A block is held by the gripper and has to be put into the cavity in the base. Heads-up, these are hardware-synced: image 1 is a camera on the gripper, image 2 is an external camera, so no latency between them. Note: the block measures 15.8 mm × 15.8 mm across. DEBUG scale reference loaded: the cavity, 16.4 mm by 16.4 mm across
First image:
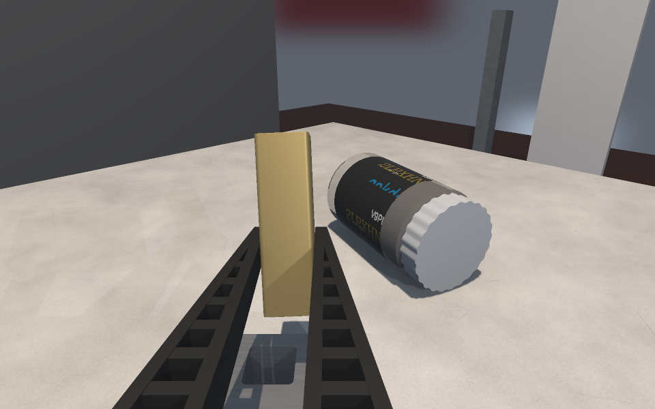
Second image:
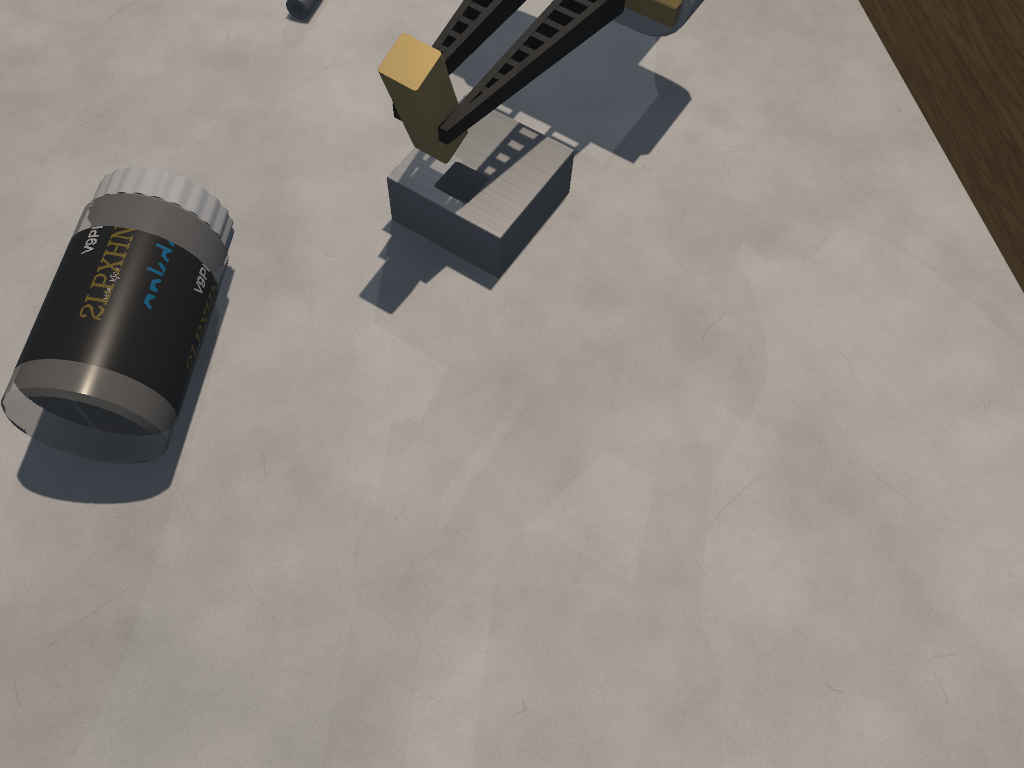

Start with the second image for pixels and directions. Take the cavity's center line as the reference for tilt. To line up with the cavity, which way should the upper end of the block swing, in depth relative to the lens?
Away from the lens
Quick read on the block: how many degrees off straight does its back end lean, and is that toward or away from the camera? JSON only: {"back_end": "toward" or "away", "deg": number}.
{"back_end": "toward", "deg": 16.9}
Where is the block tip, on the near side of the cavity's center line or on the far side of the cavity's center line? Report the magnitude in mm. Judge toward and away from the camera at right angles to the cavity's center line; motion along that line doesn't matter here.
3 mm to the far side
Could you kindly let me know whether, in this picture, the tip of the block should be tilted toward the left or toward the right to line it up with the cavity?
The tip should be tilted toward the left.
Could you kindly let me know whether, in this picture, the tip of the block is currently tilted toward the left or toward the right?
The tip is tilted toward the right.
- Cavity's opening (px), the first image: x=270, y=364
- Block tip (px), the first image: x=292, y=307
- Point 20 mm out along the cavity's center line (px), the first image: x=266, y=315
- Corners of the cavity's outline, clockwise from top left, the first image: x=250, y=346, x=297, y=346, x=293, y=384, x=240, y=384
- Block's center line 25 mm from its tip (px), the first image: x=288, y=229
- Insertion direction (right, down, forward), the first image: [0.00, 0.92, 0.38]
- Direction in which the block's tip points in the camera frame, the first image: [0.04, 1.00, 0.06]
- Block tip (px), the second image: x=440, y=138
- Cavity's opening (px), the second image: x=461, y=182
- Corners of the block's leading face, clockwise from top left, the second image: x=435, y=112, x=469, y=131, x=446, y=165, x=412, y=146
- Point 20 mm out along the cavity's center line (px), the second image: x=460, y=146
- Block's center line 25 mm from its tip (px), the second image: x=427, y=105
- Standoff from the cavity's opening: 21 mm
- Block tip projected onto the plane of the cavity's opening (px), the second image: x=442, y=176
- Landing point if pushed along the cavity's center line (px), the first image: x=294, y=359
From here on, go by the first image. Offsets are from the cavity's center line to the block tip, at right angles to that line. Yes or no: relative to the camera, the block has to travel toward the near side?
Yes
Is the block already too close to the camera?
No
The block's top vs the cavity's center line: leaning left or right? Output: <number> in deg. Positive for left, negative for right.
-0.4
